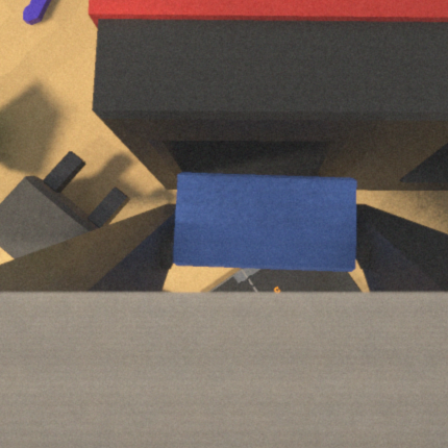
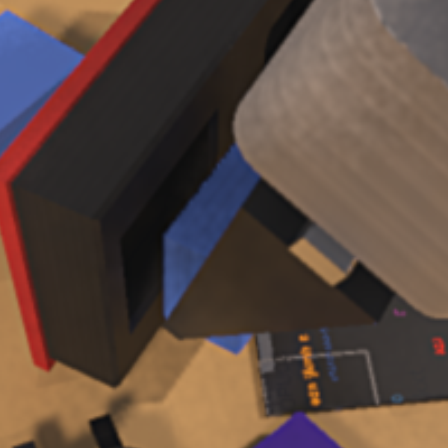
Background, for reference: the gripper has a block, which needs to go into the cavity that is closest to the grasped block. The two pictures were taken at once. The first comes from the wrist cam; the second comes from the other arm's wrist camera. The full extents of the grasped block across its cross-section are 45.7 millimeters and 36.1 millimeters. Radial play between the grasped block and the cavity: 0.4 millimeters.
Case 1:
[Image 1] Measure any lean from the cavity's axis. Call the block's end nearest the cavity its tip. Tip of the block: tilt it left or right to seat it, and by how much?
Left by 2°
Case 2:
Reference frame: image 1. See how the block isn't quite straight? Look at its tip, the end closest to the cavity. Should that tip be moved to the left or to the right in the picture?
Left
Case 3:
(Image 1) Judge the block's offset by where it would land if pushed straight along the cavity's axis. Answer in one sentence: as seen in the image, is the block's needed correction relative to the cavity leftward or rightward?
Its needed correction is leftward.
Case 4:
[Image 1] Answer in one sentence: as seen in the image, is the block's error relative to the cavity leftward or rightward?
Its error is rightward.
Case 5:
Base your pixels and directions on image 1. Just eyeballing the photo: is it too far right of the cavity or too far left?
It's too far right.
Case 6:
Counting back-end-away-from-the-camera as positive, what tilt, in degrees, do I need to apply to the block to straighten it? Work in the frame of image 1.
-3 degrees
